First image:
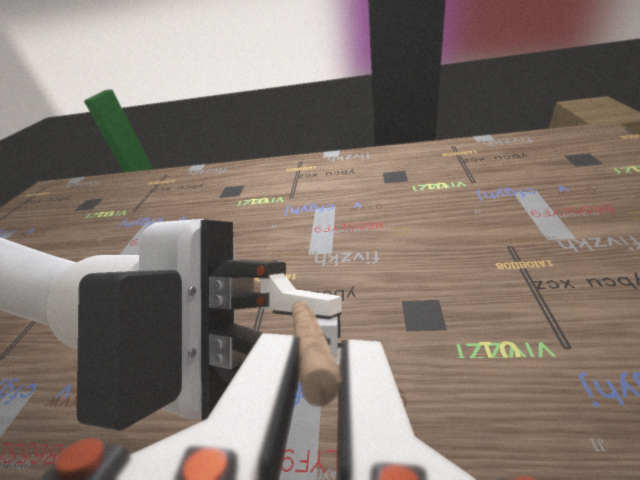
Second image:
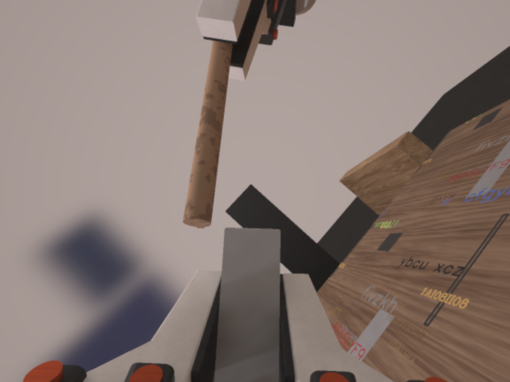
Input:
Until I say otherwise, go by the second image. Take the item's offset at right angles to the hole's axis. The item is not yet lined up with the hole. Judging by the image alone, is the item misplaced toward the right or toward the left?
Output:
Toward the left
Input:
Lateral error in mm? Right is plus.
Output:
-15.1 mm
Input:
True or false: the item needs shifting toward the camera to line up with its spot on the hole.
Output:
False
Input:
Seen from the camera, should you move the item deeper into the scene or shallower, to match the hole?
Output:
Deeper
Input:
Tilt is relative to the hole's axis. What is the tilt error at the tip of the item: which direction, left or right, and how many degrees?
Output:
Left, 2°
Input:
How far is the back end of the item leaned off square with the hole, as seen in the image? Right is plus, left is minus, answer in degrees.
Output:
2°
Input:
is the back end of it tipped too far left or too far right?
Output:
right
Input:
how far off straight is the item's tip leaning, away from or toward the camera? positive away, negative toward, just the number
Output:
-9°
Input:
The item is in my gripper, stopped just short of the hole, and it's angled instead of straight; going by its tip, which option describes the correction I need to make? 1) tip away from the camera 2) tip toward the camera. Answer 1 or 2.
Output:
1
